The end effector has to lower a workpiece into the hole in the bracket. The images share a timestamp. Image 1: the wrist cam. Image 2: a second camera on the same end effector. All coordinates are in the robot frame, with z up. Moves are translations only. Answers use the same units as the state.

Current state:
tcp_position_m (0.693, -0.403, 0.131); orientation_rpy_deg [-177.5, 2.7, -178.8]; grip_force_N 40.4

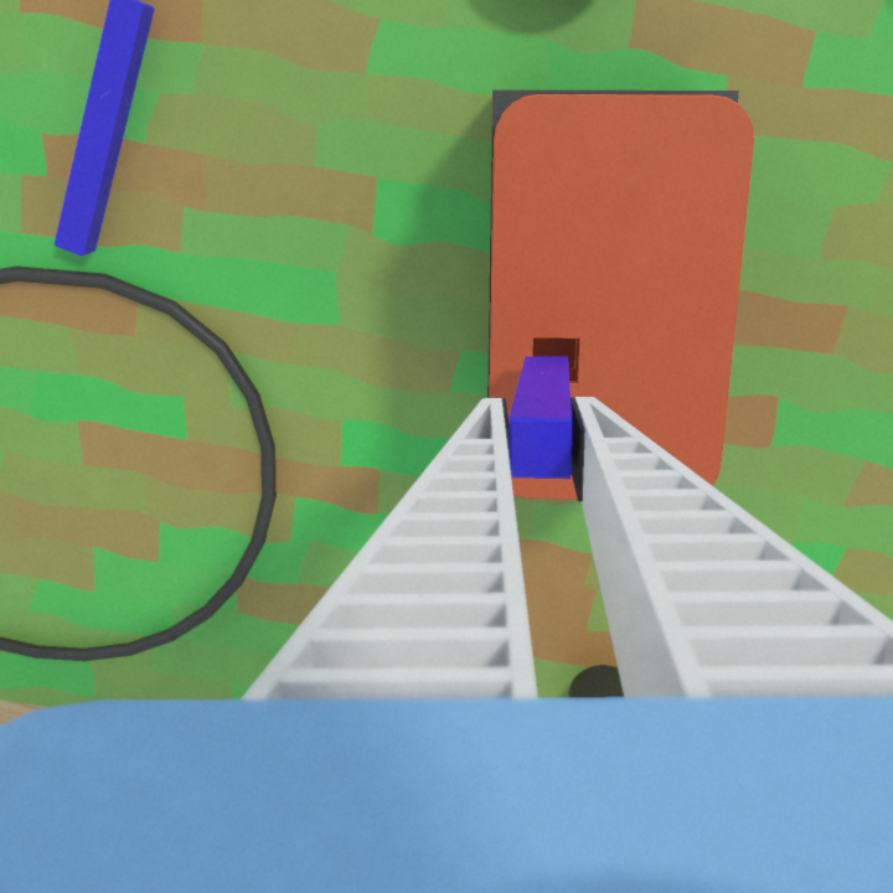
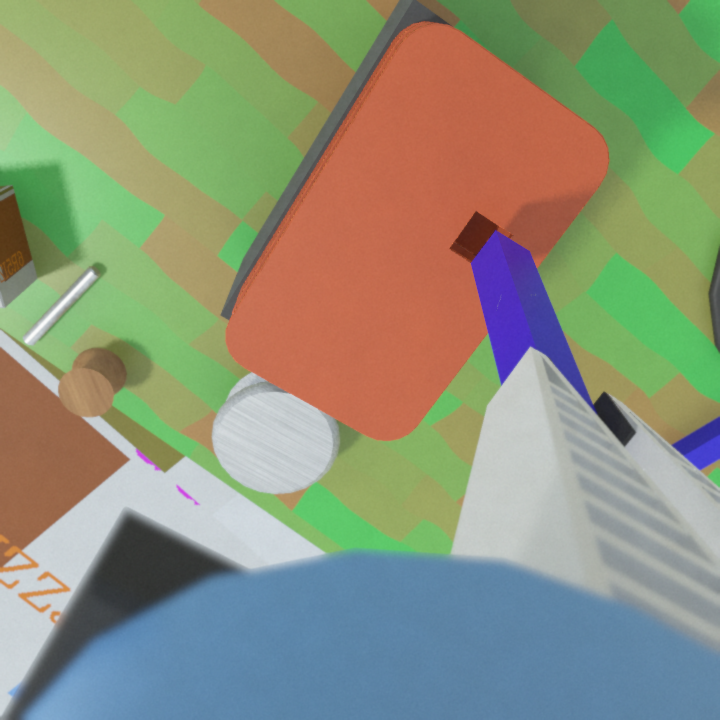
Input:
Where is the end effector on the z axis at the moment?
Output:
0.131 m
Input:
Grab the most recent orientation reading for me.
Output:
[-177.5, 2.7, -178.8]
